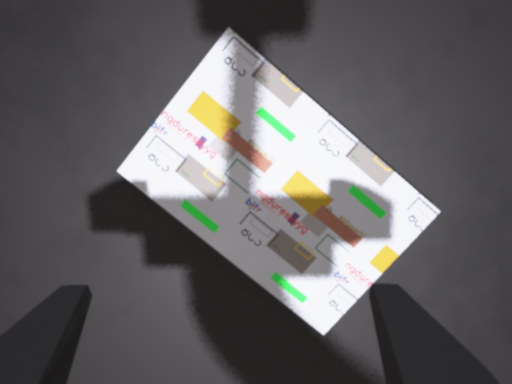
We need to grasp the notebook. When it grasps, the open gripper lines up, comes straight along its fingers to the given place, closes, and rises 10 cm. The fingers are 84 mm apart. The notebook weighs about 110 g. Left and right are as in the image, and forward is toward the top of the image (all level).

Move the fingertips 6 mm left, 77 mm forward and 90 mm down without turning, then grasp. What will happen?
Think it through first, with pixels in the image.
Open fingertips: (141, 62) and (316, 60)
Their height above the table: 8 mm
Way in: clear.
The fingers overlap it by 6 mm from their tips.
They meet a corner or a slope.
That's too steep for friction to hold.
Answer: It slips out of the fingers as they lift.

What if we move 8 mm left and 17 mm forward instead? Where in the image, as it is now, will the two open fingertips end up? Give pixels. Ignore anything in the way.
(57, 235) and (344, 233)

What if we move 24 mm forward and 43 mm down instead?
(130, 187) and (344, 186)

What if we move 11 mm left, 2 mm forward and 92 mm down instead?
(141, 213) and (303, 212)

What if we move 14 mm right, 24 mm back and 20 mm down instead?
(157, 329) and (392, 328)
